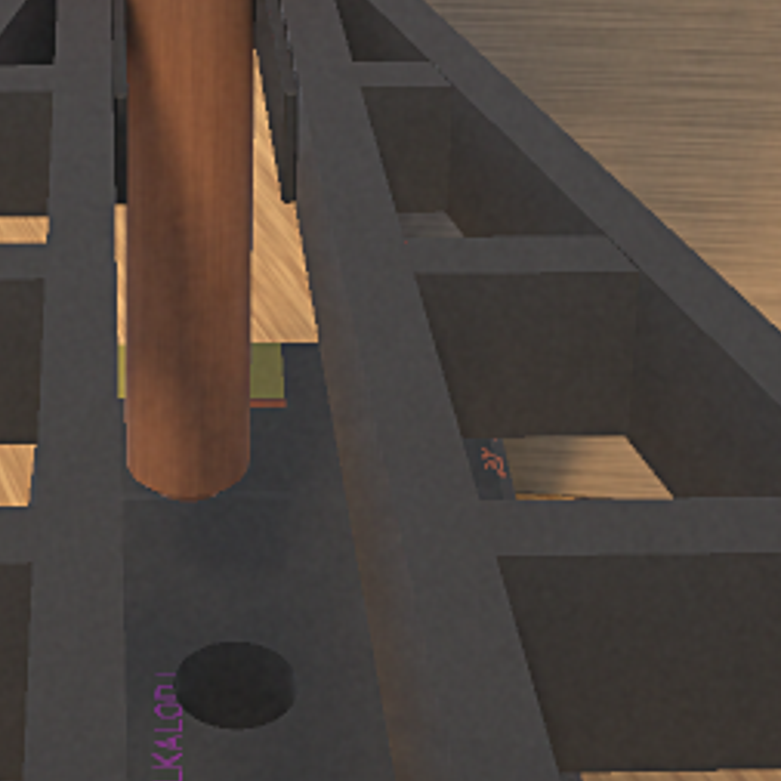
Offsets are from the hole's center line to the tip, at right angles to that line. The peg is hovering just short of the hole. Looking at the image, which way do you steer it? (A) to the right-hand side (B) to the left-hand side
A
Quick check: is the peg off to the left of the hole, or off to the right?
It's off to the left.
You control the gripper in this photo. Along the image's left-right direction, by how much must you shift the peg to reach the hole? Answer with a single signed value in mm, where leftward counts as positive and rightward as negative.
-3.4 mm
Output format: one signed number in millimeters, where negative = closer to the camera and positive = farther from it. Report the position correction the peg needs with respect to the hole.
-2.0
